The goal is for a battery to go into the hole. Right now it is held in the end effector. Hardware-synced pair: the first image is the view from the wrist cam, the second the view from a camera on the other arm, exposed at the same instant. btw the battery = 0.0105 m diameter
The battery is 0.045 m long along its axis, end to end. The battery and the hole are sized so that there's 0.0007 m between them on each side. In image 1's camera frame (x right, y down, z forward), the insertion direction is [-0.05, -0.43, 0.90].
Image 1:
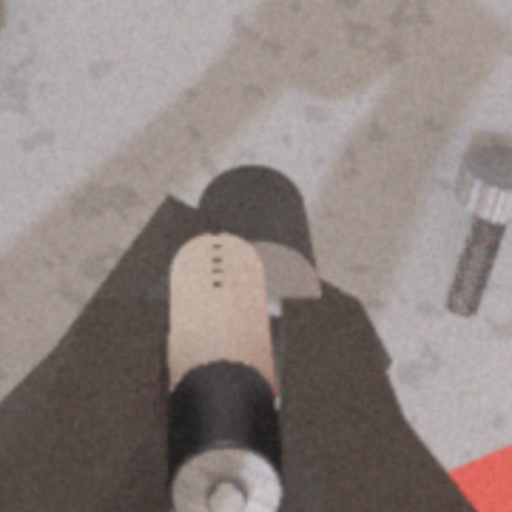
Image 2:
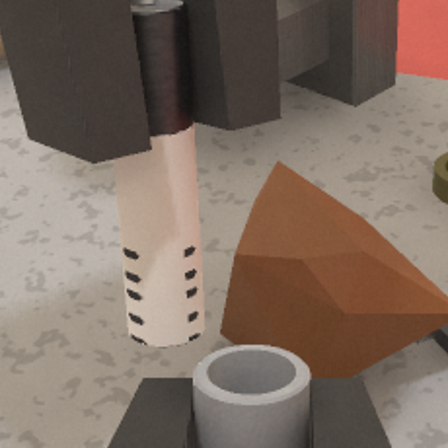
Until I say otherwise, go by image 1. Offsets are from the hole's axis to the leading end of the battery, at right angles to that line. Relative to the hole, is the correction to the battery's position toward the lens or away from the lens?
Away from the lens
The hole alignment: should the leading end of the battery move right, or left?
Right
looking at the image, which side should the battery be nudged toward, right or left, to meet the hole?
right
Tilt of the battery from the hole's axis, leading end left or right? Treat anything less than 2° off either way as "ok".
ok
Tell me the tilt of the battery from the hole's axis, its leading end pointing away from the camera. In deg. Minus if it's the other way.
2
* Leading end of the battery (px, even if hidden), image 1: [217, 273]
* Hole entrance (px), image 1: [266, 358]
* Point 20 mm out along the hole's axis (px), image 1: [277, 454]
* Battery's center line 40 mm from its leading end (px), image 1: [225, 469]
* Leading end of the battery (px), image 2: [167, 331]
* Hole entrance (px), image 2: [251, 371]
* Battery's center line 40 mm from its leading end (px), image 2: [146, 37]
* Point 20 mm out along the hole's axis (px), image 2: [250, 231]
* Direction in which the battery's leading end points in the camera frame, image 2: [0.02, 0.90, 0.43]
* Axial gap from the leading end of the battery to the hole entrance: 2.1 mm
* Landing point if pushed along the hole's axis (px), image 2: [167, 344]
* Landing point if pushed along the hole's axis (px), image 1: [216, 265]
